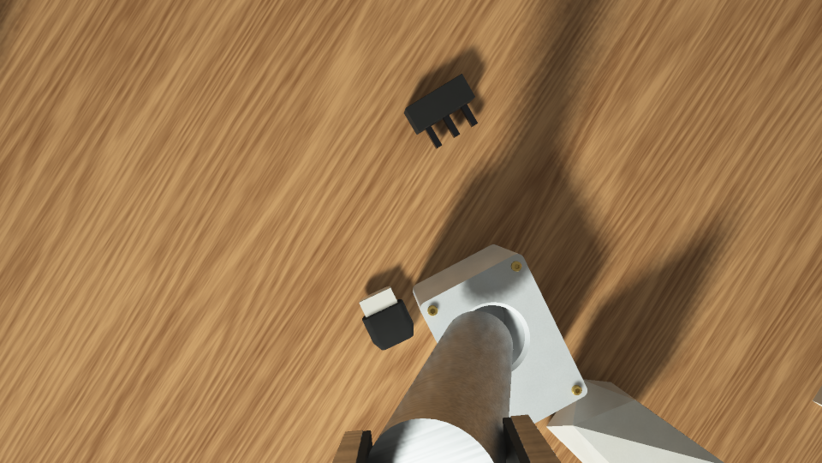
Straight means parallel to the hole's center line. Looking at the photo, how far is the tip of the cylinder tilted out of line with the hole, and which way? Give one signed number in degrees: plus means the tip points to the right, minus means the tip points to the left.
19°

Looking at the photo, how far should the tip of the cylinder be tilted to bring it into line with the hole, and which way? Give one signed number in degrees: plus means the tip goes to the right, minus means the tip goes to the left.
-19°

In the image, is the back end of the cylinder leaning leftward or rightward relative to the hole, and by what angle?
Leftward, 19°

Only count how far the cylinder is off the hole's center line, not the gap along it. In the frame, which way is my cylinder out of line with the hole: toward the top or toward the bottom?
top

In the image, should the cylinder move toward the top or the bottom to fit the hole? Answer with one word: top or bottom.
bottom

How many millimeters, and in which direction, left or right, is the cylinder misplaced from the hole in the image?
13 mm, left

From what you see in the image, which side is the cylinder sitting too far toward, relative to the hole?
The left

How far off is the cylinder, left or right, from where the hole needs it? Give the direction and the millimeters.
13 mm left
